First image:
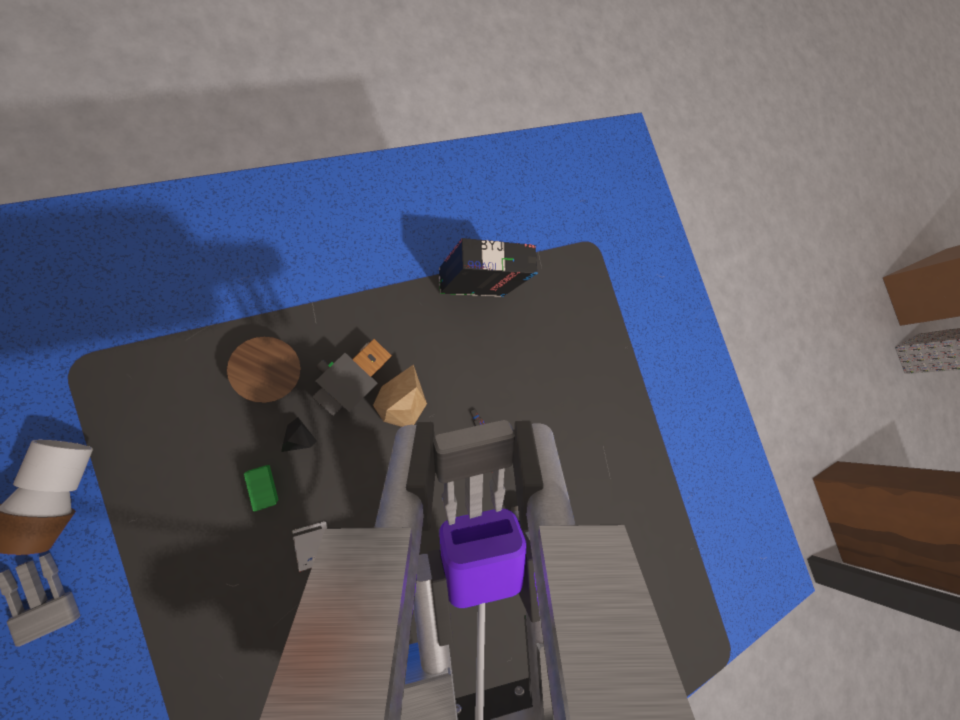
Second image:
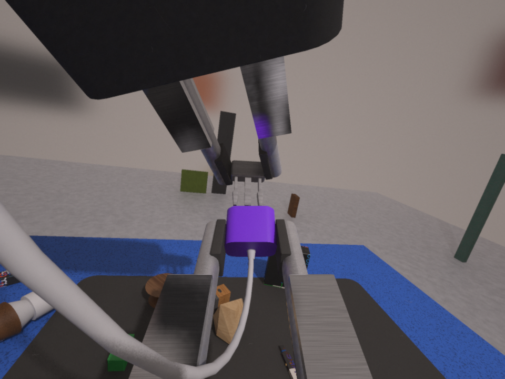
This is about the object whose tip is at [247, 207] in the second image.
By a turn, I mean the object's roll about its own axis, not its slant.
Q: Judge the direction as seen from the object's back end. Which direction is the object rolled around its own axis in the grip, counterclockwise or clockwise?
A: Counterclockwise
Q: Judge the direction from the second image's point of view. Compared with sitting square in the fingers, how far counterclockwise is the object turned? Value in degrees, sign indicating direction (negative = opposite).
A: -18
